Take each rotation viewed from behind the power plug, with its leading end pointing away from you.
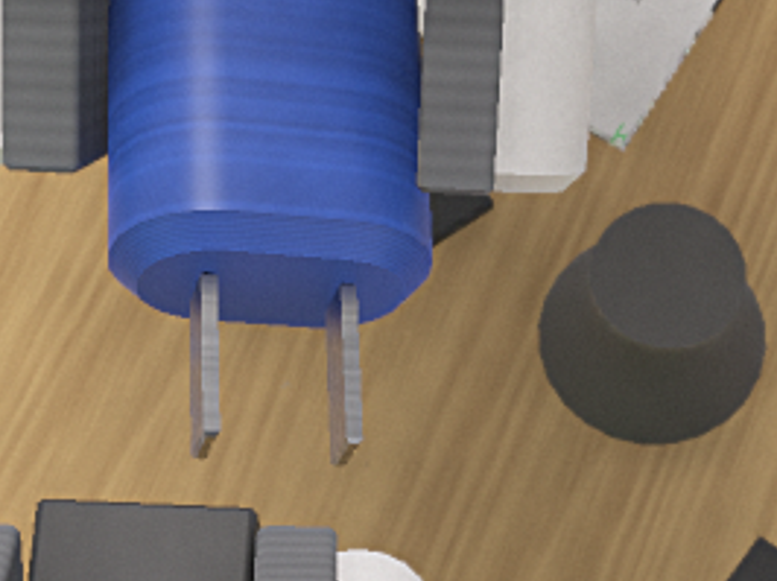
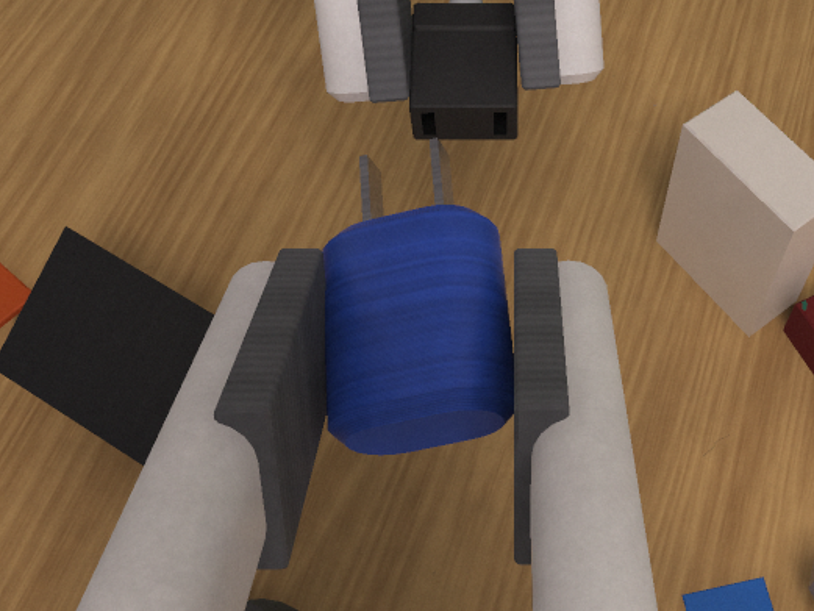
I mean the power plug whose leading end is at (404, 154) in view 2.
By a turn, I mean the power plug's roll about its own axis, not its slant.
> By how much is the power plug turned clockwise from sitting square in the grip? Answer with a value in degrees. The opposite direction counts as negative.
-16
